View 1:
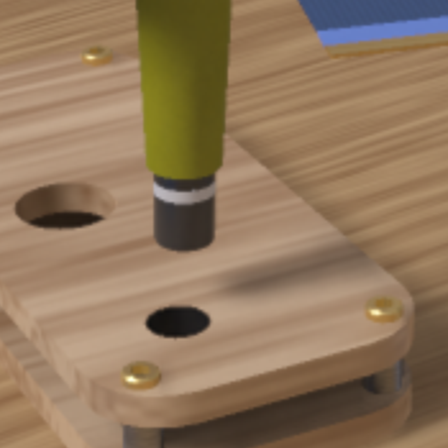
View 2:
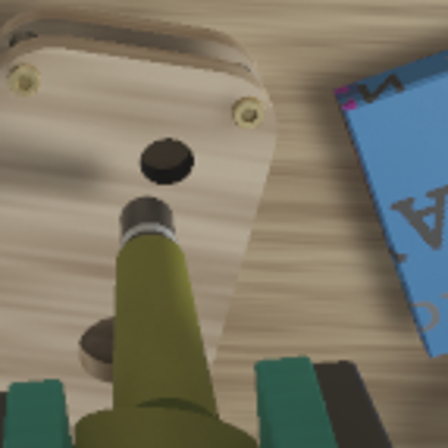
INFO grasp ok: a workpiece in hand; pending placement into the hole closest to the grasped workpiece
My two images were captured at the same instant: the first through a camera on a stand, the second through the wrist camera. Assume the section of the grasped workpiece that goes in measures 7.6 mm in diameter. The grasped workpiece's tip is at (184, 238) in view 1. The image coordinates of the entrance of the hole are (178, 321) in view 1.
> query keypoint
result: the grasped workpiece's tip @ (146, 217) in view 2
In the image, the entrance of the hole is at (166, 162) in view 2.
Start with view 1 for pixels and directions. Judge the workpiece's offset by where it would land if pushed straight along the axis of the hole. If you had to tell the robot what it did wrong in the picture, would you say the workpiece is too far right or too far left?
I'd say it's too far right.
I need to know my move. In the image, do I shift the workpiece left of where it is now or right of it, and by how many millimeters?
Left of it, 1 mm
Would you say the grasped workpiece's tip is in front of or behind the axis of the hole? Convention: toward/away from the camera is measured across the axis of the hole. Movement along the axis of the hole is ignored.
behind
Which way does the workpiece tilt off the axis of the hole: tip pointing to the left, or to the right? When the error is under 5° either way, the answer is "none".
none
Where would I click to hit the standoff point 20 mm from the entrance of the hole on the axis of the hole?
(172, 175)
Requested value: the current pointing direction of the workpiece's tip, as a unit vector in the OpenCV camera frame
[0.04, 0.82, 0.57]
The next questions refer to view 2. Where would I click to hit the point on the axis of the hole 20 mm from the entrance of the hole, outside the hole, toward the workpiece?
(183, 245)
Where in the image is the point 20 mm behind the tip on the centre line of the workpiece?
(155, 313)
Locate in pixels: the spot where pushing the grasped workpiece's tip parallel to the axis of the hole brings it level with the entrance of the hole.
(140, 182)
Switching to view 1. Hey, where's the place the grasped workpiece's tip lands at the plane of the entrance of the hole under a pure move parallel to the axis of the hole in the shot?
(186, 301)
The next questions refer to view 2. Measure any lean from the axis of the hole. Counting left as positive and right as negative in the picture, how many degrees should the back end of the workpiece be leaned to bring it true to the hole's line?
-2°
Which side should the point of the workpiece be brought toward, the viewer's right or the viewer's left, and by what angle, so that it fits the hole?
The viewer's left, 2°
